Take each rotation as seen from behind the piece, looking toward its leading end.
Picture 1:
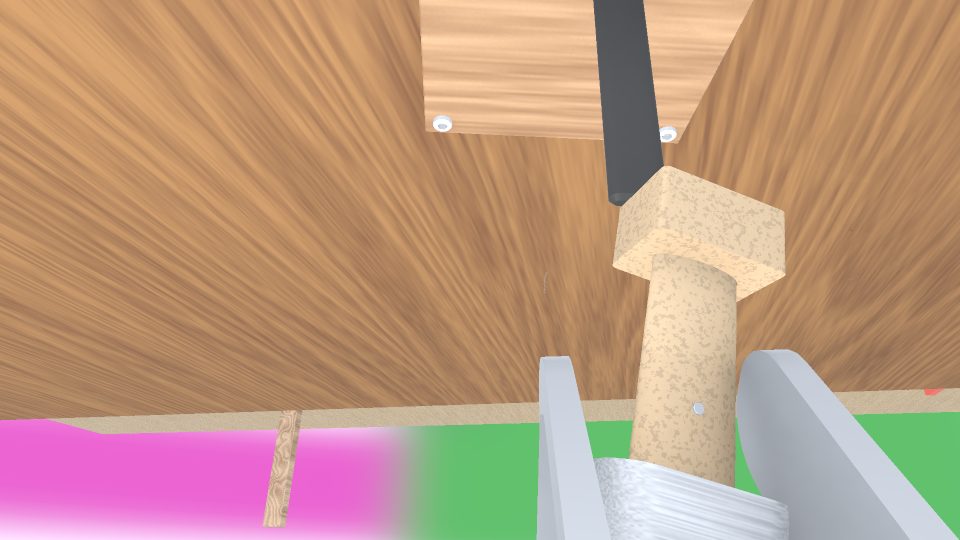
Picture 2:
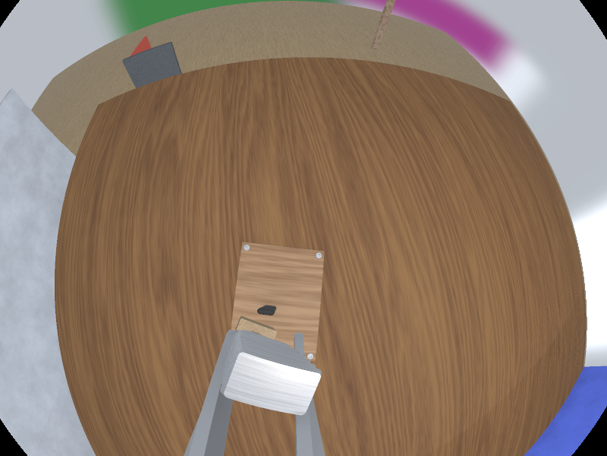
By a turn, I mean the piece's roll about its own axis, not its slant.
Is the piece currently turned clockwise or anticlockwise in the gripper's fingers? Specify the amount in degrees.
20° clockwise
